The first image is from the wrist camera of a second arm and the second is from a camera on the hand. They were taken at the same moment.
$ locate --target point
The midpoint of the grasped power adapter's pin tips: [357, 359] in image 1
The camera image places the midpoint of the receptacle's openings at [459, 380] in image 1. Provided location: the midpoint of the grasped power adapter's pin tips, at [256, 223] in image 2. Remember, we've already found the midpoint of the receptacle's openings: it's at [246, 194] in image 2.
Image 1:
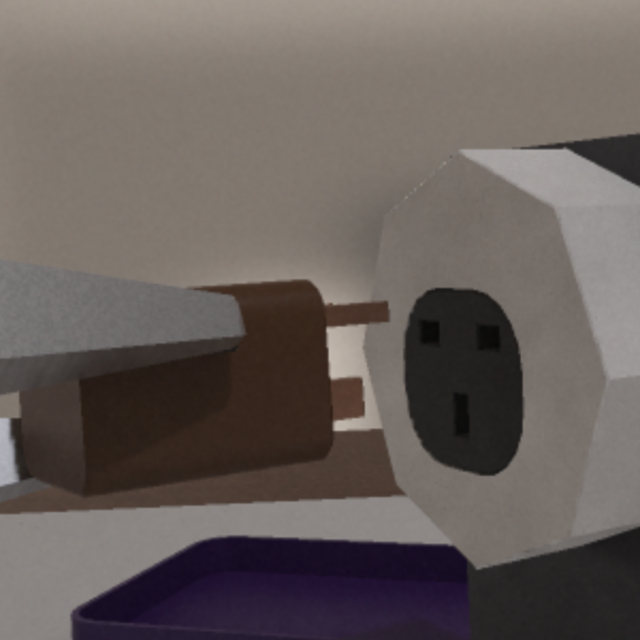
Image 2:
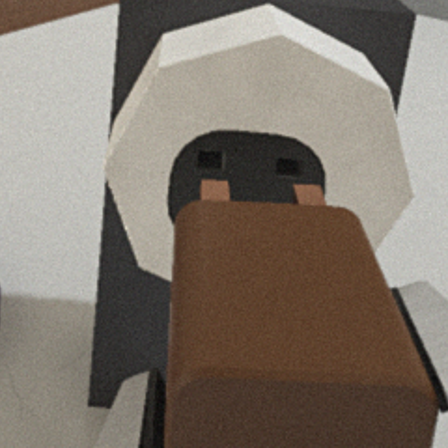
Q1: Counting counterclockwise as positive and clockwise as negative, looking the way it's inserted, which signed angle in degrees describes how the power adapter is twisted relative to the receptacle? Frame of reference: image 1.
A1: 3°
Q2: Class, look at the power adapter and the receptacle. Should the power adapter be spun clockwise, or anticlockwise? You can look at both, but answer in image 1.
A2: clockwise
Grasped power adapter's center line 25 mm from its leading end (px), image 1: [244, 371]
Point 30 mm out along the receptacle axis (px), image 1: [335, 396]
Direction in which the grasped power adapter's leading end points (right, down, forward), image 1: [0.85, -0.06, 0.52]
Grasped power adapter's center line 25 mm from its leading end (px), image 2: [268, 294]
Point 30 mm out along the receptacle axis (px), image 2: [256, 262]
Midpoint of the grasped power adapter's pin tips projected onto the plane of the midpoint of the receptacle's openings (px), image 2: [248, 172]
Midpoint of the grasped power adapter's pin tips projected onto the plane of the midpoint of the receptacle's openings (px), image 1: [457, 348]
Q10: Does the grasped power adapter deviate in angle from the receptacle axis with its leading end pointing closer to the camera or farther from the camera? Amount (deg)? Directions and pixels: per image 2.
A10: 0 degrees
